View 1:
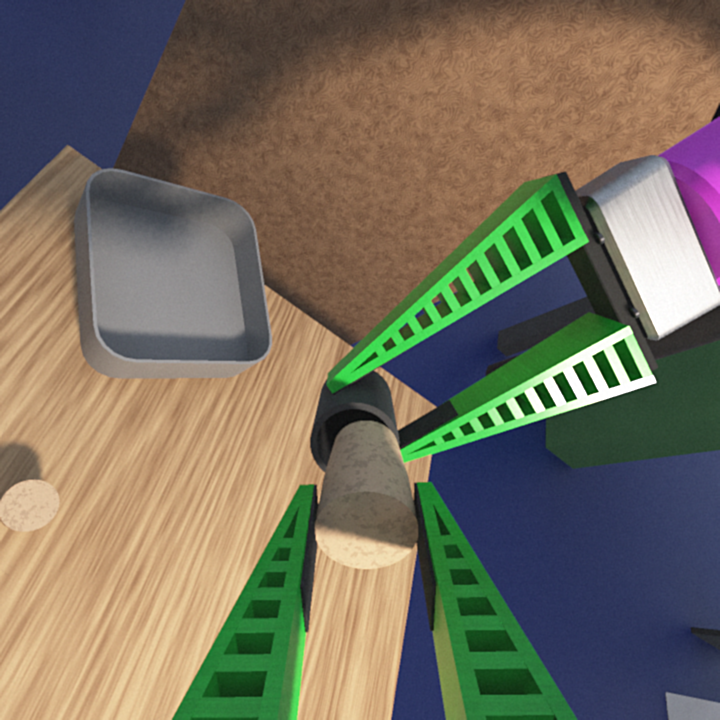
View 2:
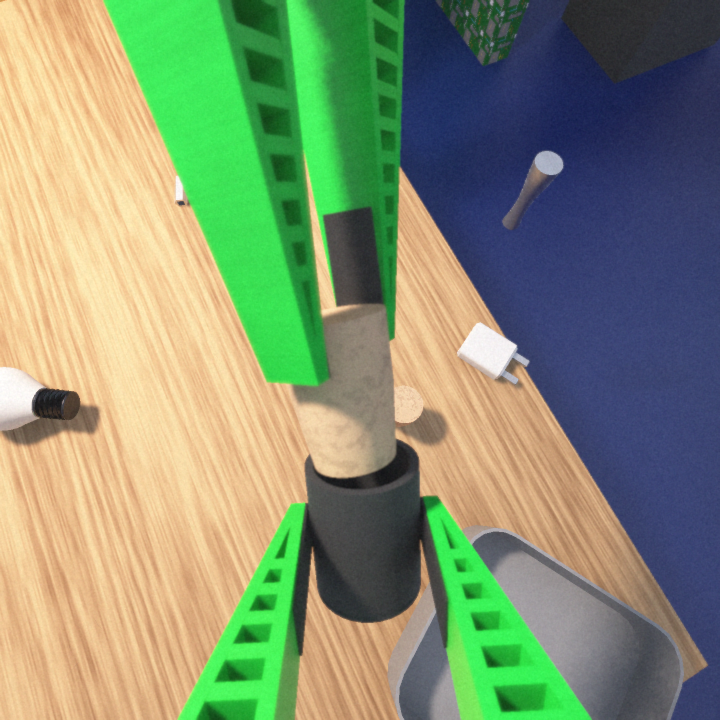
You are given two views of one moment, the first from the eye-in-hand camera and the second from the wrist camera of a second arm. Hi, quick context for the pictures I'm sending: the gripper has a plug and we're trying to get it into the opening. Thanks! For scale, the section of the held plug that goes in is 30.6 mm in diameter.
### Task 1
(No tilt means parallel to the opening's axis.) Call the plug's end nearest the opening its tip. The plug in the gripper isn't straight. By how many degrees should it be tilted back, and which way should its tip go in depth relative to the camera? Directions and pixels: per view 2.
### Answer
5°, tip away from the camera
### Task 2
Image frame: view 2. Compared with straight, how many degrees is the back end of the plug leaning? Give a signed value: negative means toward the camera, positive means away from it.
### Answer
+5°
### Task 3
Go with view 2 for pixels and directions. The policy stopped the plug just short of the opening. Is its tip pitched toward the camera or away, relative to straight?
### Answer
Its tip is pitched toward the camera.
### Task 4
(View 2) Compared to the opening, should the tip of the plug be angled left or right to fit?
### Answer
Left.
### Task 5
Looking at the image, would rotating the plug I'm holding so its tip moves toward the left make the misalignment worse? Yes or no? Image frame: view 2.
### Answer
No
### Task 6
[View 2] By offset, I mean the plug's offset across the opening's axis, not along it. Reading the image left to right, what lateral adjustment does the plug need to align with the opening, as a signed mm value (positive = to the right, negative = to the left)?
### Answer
+2 mm
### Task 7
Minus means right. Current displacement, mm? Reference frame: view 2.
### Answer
2 mm
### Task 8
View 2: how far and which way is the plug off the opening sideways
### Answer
2 mm left
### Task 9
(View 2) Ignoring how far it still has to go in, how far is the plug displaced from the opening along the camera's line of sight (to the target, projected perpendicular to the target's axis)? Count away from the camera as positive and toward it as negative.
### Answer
-4 mm
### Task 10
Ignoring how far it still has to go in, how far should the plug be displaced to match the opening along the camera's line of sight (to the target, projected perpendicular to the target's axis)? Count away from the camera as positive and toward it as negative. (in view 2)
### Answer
+4 mm
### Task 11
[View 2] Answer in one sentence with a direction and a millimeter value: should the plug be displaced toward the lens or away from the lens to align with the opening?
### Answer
It should be displaced 4 mm away from the lens.
